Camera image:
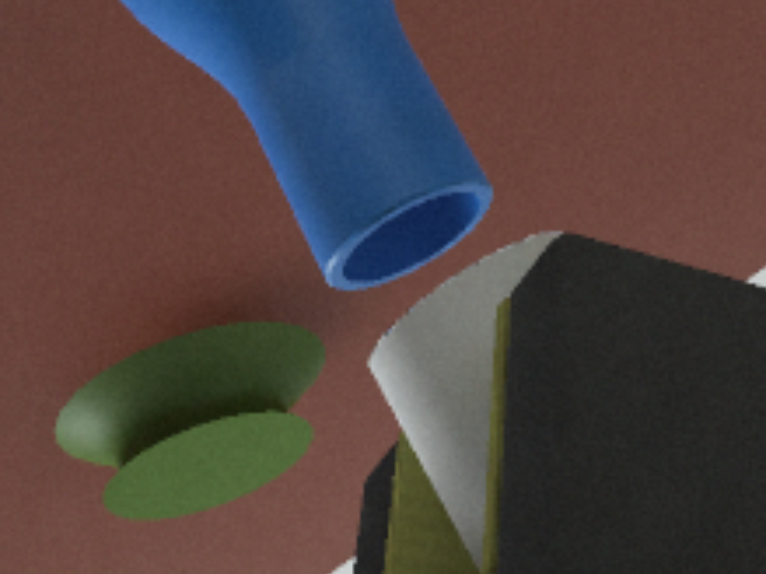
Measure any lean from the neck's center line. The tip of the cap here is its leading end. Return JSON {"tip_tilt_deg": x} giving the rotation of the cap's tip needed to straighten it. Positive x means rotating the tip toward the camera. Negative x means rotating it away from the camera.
{"tip_tilt_deg": -3}
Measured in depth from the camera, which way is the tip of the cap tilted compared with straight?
Toward the camera
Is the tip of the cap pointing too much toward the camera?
Yes
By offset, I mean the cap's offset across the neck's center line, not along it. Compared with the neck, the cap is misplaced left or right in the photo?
Right
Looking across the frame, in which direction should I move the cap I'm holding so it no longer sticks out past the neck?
To the left.
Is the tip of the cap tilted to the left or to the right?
The tip is tilted to the left.
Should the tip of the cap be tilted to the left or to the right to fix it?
The tip should be tilted to the right.
